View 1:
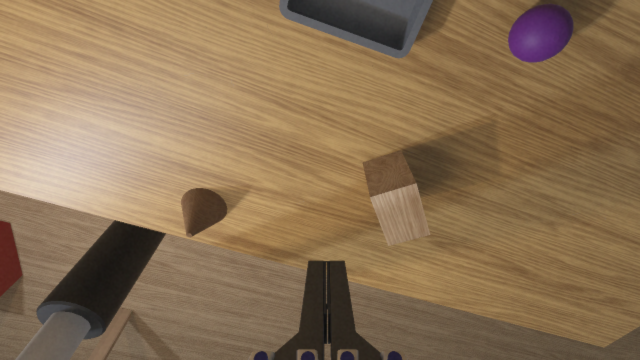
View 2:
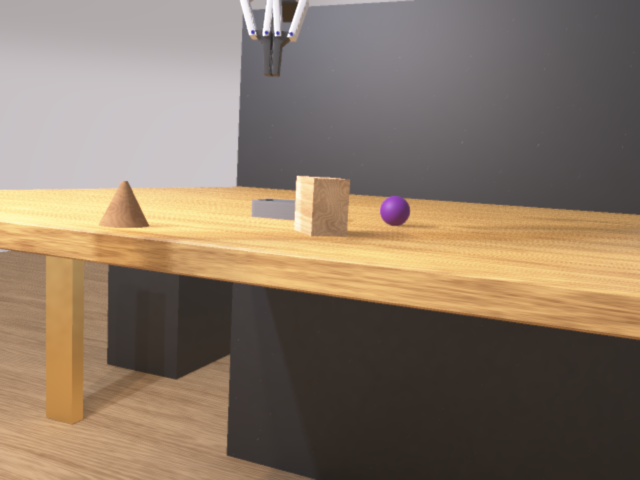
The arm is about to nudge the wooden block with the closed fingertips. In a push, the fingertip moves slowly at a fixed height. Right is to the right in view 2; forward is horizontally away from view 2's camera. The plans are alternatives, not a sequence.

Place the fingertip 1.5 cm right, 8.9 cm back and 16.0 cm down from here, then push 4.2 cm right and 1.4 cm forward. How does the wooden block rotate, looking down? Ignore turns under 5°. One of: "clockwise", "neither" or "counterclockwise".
counterclockwise

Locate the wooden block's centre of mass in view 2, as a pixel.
[321, 205]

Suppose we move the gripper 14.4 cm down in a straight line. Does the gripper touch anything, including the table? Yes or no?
No

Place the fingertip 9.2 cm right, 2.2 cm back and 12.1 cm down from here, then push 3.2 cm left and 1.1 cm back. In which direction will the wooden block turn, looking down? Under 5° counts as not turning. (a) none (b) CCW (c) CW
b

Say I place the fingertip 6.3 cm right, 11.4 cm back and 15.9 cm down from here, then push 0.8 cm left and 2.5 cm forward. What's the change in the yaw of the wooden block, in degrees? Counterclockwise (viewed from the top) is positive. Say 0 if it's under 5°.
-19

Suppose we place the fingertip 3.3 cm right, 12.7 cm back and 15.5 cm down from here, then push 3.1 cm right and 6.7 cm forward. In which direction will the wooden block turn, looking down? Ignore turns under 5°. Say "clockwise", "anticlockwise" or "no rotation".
anticlockwise
